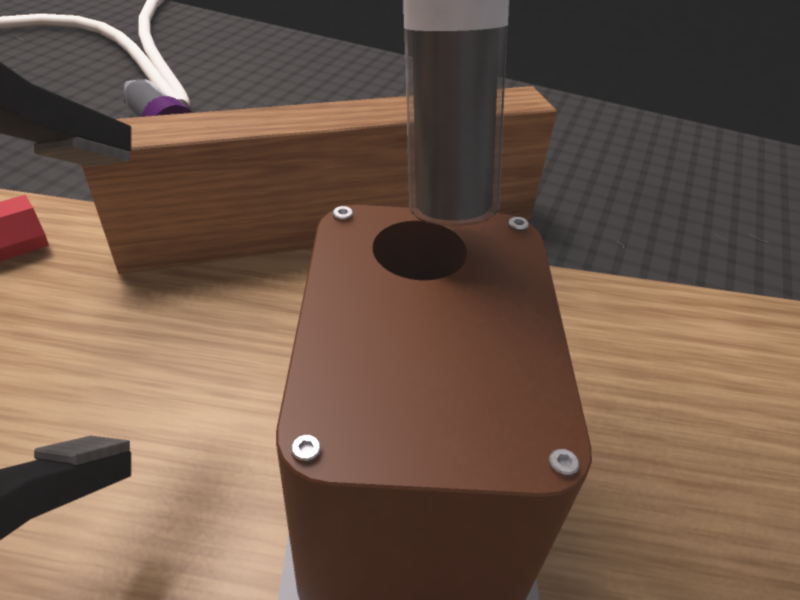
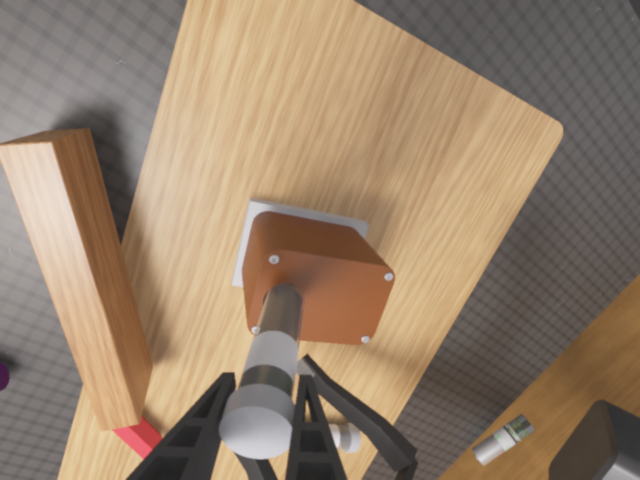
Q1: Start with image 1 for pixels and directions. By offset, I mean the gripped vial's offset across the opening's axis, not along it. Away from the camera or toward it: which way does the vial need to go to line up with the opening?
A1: toward
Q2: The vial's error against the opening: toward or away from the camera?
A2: Away
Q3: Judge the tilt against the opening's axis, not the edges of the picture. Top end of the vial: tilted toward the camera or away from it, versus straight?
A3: Away
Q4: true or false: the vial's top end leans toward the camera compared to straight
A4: false
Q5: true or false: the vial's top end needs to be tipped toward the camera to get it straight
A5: true
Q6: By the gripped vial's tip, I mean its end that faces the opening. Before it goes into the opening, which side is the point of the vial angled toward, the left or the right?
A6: It's angled toward the right.
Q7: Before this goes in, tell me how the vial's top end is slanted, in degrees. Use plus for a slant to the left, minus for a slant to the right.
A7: +7°
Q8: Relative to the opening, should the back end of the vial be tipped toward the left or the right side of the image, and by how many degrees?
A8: Toward the right side, 7 degrees
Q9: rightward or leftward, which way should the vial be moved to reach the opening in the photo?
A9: leftward
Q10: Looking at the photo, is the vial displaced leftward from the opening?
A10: No
